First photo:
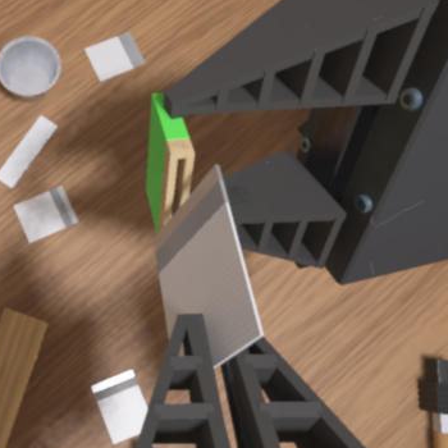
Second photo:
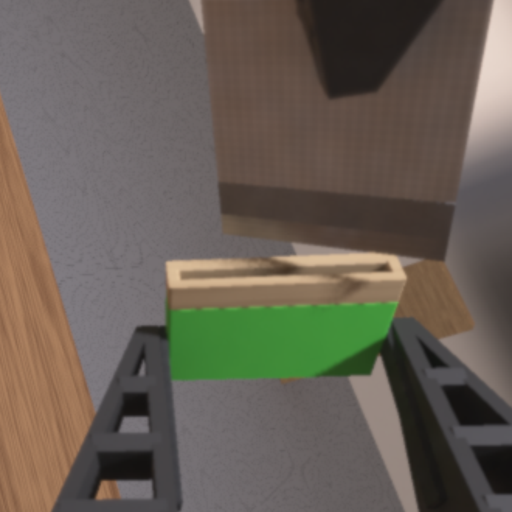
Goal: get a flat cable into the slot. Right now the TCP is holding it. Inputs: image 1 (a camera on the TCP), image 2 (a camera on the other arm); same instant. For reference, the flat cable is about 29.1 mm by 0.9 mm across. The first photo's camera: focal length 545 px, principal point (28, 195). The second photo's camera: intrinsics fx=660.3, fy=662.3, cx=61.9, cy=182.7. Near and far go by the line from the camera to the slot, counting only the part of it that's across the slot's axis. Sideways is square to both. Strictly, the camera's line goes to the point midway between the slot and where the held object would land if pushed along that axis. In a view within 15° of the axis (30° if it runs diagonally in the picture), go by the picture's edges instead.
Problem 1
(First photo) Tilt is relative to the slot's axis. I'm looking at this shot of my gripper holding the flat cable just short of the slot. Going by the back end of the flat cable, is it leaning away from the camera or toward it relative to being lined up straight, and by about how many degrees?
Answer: Away from the camera, 6°
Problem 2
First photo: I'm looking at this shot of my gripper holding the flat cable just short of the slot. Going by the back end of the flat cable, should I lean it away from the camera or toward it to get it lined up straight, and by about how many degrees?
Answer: Toward the camera, 6°
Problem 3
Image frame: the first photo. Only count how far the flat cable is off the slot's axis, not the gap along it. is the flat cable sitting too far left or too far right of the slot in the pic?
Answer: too far right
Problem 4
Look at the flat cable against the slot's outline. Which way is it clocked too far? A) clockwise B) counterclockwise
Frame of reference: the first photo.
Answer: A
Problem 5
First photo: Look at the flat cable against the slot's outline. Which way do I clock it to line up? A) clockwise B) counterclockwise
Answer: B
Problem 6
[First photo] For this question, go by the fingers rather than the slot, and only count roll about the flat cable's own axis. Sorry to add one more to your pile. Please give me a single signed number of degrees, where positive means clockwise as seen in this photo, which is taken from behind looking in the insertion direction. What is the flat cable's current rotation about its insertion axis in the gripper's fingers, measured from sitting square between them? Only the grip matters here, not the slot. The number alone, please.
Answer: 22
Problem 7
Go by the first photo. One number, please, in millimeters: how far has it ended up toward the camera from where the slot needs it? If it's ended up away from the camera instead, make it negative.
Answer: +5.2 mm
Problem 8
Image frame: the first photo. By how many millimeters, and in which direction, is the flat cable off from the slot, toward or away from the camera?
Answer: 5.2 mm toward the camera
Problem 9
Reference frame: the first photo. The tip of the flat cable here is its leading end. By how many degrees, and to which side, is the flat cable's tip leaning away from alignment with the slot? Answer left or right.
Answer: 4 degrees, right
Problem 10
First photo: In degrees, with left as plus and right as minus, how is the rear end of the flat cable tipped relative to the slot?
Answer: +4°
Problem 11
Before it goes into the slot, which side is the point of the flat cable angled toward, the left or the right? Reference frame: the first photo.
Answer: It's angled toward the right.
